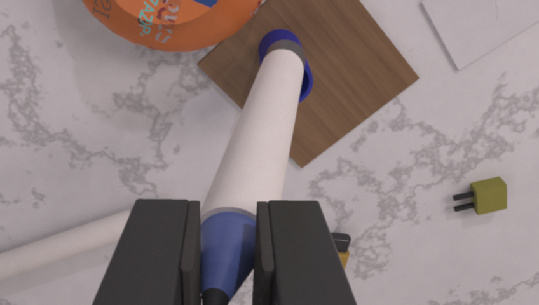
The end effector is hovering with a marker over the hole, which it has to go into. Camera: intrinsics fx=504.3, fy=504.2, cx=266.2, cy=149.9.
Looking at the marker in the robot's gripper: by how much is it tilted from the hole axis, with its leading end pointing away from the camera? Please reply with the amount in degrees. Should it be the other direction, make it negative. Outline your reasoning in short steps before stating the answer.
Leading end at [285, 58]
50 mm back along its center line: [270, 111]
If it were straight, that would be at [300, 113]
The difference has a component of 8.9 px nearer to the camera
At about 3.11 px/mm, that's 8.9 / 3.11 = 2.9 mm
Its rear end leans asin(2.9 / 50) = 3° that way, so its leading end points further from the camera
So: 3

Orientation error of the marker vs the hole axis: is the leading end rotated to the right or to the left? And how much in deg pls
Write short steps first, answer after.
Leading end at [285, 58]
50 mm back along its center line: [270, 111]
If it were straight, that would be at [300, 113]
The difference has a component of 29.0 px to the left
At about 3.43 px/mm, that's 29.0 / 3.43 = 8.5 mm
Its rear end leans asin(8.5 / 50) = 10° that way, so its leading end points to the right
So: right, 10°

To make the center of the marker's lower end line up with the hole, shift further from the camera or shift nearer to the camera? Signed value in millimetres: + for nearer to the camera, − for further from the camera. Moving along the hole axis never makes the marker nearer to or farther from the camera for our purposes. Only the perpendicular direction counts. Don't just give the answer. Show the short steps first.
Leading end at [285, 58], hole at [287, 82]
Gap along the axis ≈ 9.5 mm
Pushed straight in, it lands at [283, 50]
Its miss has a component of 31.6 px nearer to the camera
Scale that way ≈ 2.36 px/mm
Offset = 31.6 / 2.36 = 13.4 mm
So: -13.4

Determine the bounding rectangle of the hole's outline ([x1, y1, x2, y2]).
[266, 62, 309, 101]

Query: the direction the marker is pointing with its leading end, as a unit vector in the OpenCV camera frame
[0.12, -0.47, 0.88]
